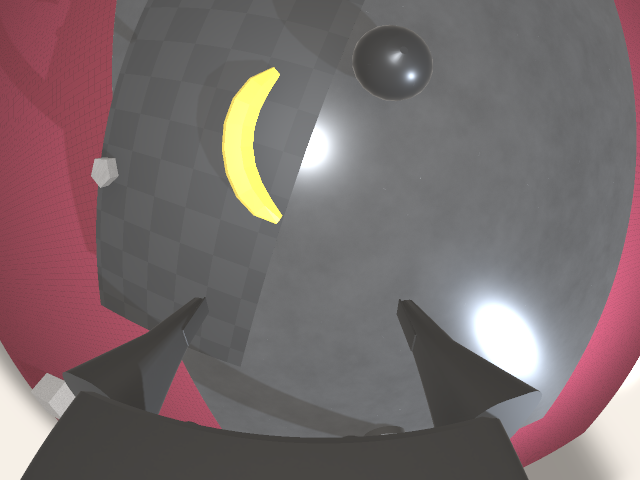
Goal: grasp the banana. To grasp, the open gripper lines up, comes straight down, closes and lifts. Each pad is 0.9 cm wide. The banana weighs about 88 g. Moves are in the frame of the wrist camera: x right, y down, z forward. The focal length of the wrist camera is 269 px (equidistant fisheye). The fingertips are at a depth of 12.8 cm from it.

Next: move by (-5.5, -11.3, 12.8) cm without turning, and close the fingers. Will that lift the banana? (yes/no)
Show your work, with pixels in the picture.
Open fingertips: (210, 163) and (302, 158)
Their height above the table: 1.1 cm
Way in: clear.
The fingers overlap it by 1.8 cm from their tips.
Width at the pads: 3.5 cm
Once gripped, the pads press on it about 15° from head-on.
Weight: about 88 g
Center of mass: (246, 146), 1.6 cm horizontally from the middle of where it's gripped
The pads can hold that.
Answer: yes

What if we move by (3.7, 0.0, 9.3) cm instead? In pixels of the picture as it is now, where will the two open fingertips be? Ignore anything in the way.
(294, 280) and (408, 278)

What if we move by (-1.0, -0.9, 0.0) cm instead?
(189, 286) and (378, 289)

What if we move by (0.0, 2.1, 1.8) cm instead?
(221, 331) and (387, 334)

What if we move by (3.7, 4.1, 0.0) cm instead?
(280, 380) and (453, 370)

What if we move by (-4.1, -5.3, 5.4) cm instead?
(186, 213) and (316, 210)

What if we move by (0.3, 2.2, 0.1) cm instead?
(216, 344) and (399, 346)

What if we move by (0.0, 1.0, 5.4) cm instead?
(238, 300) and (375, 302)
